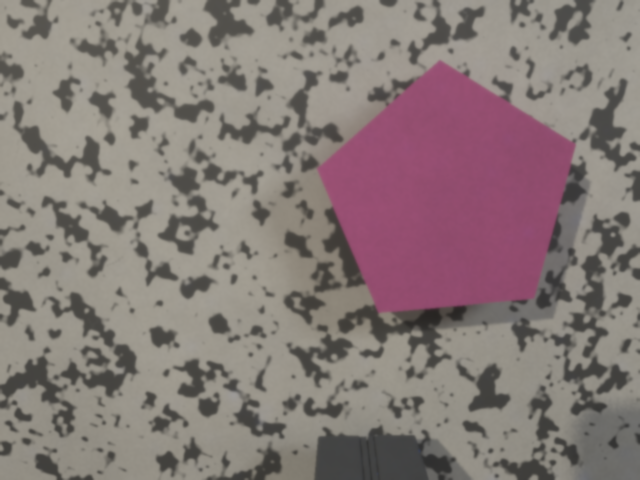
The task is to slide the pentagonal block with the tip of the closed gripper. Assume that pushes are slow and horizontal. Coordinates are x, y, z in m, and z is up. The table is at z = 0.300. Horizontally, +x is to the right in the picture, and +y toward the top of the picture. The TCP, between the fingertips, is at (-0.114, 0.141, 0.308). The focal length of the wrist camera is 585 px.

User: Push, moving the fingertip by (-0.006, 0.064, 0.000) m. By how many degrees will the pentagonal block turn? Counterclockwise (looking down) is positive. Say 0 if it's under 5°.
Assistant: -49

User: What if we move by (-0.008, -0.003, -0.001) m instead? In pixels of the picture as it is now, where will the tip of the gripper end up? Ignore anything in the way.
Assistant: (329, 479)

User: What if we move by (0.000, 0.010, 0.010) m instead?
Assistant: (370, 445)
